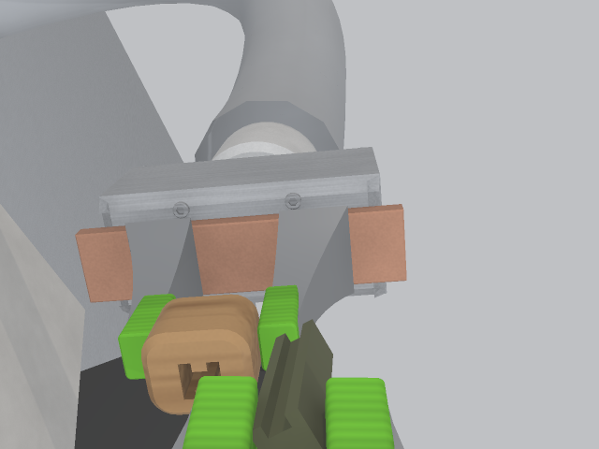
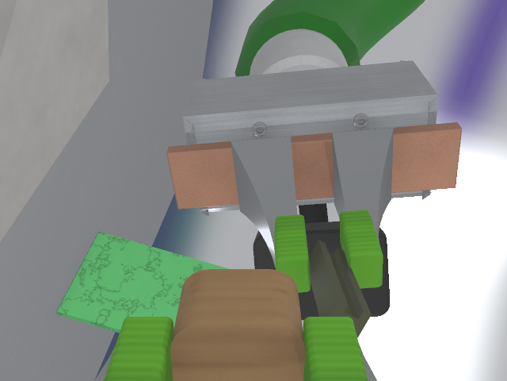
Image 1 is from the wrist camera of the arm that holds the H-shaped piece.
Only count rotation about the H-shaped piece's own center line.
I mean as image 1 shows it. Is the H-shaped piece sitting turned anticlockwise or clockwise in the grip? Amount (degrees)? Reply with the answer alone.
Anticlockwise, 30 degrees
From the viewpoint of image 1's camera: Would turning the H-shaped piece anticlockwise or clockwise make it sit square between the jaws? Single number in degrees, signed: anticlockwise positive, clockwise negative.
-30
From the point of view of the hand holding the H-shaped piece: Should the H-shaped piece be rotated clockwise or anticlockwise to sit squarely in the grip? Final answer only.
Clockwise
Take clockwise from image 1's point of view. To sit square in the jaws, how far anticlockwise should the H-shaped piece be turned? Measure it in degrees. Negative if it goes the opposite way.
-30
